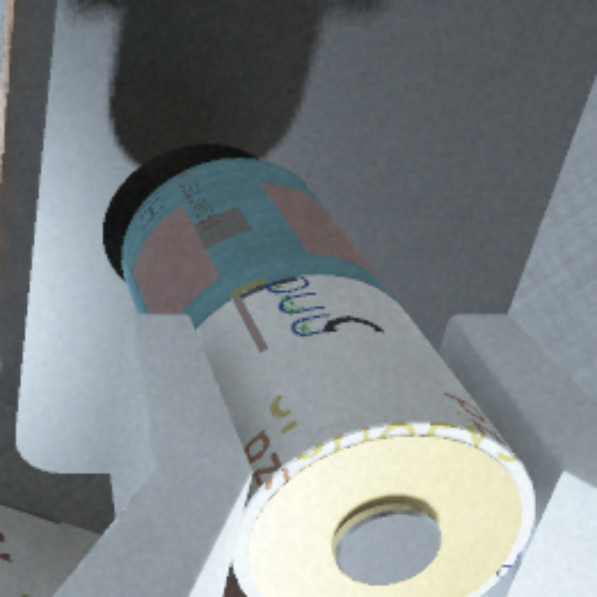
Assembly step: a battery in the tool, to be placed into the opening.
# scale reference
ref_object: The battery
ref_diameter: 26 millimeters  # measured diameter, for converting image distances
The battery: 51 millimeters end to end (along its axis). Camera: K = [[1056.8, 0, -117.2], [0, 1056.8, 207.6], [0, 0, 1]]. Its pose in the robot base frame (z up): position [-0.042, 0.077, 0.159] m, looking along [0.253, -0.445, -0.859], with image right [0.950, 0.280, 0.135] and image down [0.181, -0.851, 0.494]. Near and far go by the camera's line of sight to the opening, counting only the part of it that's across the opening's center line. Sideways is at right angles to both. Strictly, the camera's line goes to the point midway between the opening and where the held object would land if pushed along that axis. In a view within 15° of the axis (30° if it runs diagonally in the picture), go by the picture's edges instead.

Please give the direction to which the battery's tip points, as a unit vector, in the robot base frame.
[0.14, 0.02, -0.99]
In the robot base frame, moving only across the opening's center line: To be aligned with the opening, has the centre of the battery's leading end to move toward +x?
Yes
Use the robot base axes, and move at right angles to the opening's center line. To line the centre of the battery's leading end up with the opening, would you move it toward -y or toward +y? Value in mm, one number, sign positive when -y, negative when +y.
6.3
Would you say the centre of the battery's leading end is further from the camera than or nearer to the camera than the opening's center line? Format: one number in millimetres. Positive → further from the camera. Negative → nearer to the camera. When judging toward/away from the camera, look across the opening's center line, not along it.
-7.1
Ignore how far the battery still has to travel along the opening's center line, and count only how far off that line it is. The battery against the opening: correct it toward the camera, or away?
away
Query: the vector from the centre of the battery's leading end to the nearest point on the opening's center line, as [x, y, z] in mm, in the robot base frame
[3.8, -6.3, 0.3]
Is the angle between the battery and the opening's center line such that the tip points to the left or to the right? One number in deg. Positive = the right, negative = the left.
-0.6
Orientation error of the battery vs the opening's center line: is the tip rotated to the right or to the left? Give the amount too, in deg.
Left, 0.6°
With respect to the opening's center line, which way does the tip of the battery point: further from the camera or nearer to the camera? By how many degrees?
Further, 1.0°
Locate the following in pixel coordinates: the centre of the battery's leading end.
[222, 247]
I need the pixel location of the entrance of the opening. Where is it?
[194, 225]
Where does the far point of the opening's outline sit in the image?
[227, 290]
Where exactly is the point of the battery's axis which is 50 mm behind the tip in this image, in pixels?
[383, 539]
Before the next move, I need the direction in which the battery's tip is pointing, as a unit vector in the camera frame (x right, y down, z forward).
[0.00, -0.48, 0.88]
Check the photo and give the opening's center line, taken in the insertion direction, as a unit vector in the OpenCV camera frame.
[0.00, -0.50, 0.87]
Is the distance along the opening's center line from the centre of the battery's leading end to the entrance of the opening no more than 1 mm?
No
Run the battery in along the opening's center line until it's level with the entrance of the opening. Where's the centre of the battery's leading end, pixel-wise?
[188, 183]
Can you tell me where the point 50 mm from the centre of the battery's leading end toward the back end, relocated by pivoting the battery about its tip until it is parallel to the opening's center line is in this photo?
[380, 548]
